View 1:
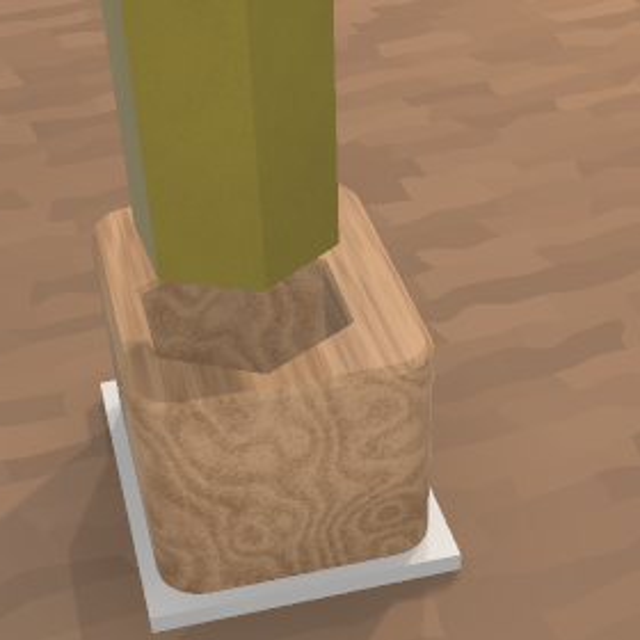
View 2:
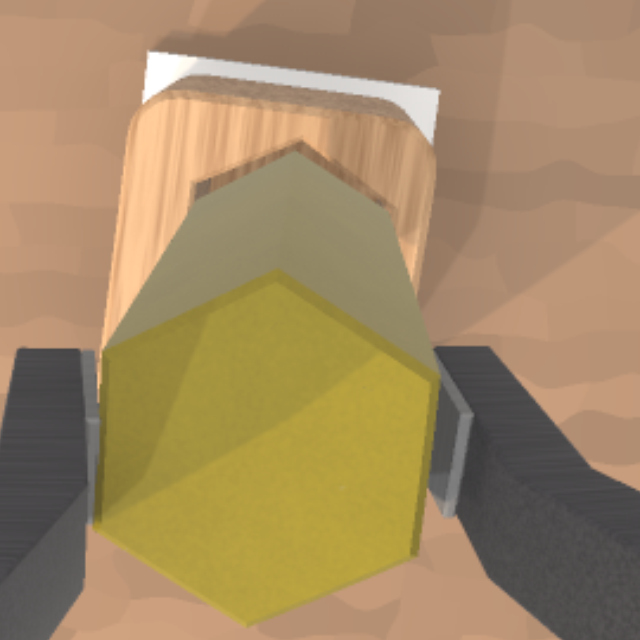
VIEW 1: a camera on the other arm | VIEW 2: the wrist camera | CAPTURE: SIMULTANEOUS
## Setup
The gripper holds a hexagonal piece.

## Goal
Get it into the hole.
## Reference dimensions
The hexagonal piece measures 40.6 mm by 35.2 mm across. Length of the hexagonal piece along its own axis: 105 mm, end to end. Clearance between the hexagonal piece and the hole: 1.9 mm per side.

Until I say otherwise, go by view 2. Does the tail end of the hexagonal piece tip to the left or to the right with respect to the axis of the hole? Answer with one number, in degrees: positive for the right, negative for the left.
0

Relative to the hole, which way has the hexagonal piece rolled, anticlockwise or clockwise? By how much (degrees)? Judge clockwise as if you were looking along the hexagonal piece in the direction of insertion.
anticlockwise, 5°

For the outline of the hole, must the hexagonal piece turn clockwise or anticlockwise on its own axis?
clockwise

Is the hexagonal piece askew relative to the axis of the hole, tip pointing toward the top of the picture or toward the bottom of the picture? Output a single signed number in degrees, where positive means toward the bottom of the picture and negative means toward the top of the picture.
0

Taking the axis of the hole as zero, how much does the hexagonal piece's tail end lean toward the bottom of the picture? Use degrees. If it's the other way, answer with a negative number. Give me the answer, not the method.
0

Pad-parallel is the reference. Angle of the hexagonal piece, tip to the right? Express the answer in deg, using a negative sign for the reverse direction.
12

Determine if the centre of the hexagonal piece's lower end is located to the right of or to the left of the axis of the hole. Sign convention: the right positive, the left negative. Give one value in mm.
1

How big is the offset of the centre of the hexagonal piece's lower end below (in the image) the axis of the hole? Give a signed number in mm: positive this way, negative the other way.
-2

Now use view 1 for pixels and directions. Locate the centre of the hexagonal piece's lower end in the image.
[236, 239]

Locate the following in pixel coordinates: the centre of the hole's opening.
[242, 305]

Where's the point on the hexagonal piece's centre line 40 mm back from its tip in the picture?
[218, 35]

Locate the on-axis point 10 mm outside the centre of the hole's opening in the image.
[238, 263]

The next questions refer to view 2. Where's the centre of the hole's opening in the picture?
[286, 254]

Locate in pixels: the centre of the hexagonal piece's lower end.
[288, 260]

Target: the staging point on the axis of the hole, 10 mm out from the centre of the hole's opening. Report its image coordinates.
[285, 265]

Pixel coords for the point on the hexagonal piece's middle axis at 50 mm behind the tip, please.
[280, 328]

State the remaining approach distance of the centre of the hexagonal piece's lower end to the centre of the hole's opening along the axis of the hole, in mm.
17 mm

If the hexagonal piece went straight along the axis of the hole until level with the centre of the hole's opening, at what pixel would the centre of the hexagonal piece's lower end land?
[290, 242]

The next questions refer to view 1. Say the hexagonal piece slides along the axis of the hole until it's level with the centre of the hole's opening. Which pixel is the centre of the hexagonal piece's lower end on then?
[243, 313]
